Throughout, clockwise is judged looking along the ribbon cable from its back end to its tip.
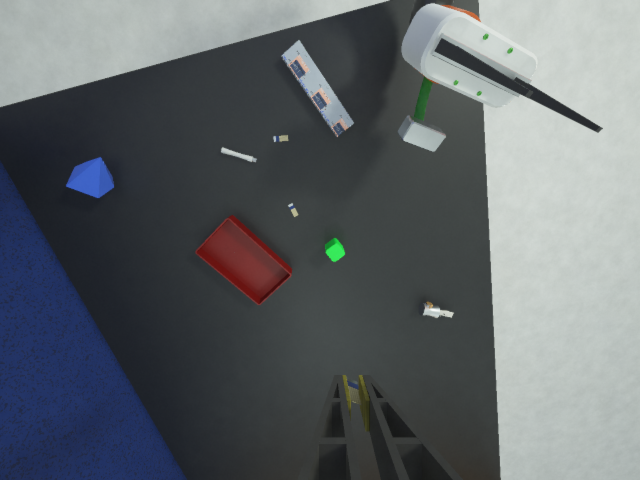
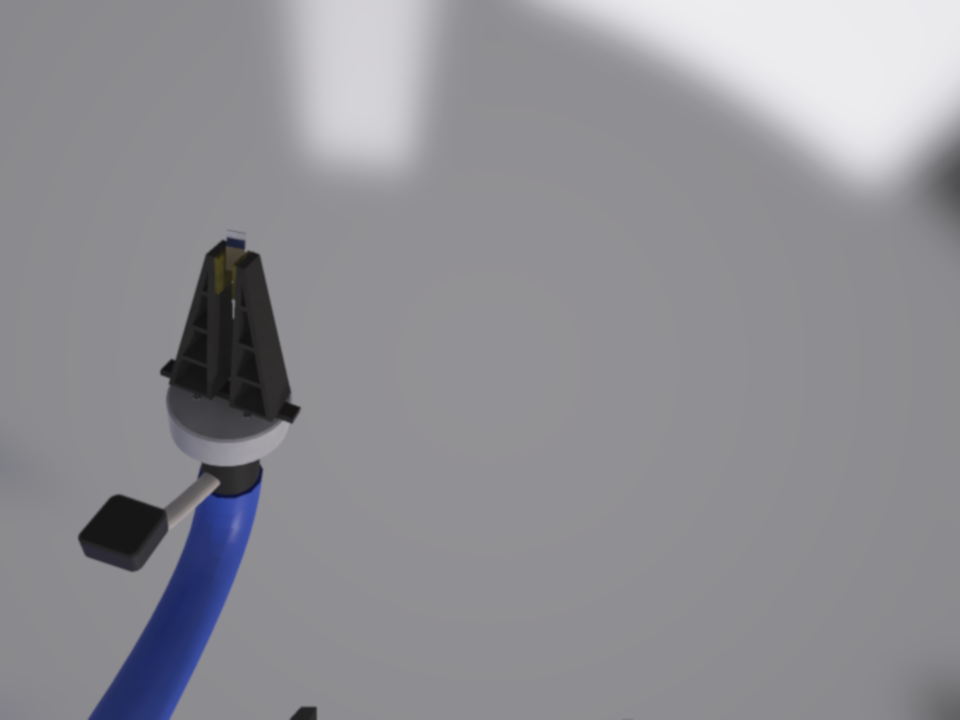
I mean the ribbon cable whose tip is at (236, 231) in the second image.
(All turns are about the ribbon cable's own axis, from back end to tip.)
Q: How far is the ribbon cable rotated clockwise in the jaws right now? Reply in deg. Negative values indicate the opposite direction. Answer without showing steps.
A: +21
